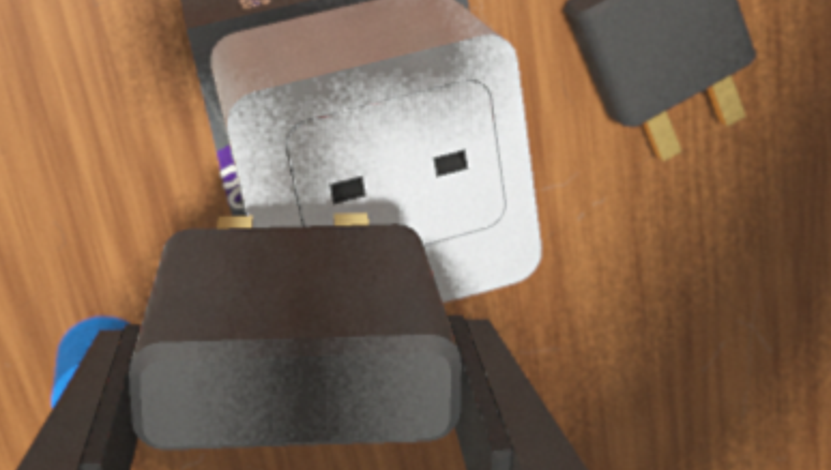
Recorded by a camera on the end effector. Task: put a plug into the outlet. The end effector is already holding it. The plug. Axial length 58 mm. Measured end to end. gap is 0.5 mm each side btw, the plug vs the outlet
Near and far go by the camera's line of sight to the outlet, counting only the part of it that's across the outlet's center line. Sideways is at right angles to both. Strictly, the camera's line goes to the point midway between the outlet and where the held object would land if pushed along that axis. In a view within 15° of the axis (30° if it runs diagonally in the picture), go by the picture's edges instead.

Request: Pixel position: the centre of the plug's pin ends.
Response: (293, 223)
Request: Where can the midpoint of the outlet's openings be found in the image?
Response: (399, 176)
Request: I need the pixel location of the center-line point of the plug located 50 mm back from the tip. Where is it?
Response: (296, 365)
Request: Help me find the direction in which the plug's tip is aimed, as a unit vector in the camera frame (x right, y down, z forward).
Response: [-0.03, -0.22, 0.98]
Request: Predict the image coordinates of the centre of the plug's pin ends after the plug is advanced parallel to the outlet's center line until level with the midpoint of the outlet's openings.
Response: (286, 203)
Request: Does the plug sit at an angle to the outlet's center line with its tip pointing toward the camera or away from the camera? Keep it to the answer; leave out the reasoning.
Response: Away
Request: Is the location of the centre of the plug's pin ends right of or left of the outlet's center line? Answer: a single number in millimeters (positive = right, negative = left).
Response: -23.1
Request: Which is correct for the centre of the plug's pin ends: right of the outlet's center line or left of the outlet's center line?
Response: Left
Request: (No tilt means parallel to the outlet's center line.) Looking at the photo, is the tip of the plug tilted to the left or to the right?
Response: To the right.
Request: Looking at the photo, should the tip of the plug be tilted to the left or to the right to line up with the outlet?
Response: To the left.
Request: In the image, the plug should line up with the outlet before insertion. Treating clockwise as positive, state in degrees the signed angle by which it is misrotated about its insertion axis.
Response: +10°
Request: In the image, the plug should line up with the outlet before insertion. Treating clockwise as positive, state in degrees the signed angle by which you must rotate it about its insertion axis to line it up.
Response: -10°
